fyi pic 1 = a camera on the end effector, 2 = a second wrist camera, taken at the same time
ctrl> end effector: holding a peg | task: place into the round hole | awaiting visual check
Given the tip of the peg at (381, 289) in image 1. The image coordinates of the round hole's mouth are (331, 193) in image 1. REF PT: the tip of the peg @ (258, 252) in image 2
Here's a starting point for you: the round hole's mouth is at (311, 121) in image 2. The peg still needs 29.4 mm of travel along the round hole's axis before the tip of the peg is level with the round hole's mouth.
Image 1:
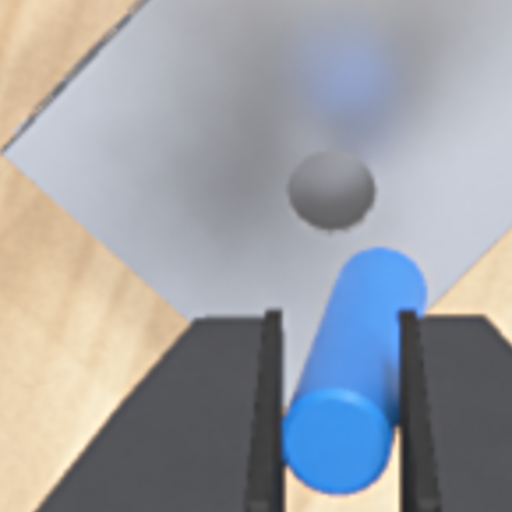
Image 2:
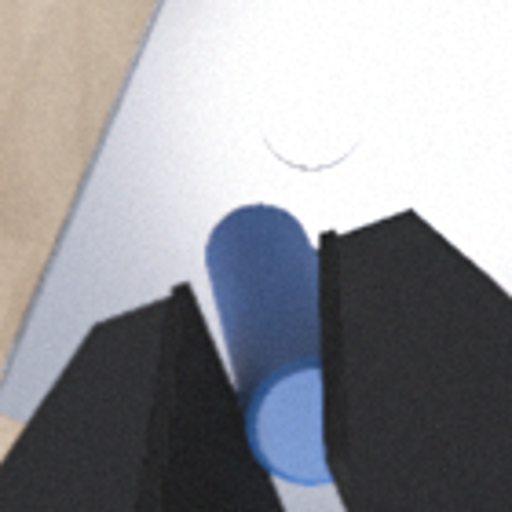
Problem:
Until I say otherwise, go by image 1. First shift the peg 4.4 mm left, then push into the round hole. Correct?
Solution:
No. Tilt the peg's back end 7 degrees right, pivoting on its tip. Then make that move, and push it straight in.
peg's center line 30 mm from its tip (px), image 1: (341, 422)
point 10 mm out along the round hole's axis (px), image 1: (331, 221)
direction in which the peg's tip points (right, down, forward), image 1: [0.13, -0.17, 0.98]
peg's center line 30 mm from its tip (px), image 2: (306, 399)
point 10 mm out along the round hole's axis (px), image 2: (312, 156)
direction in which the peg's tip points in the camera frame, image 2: [-0.11, -0.14, 0.98]
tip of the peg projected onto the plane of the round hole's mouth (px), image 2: (262, 136)
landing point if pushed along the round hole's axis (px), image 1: (374, 196)
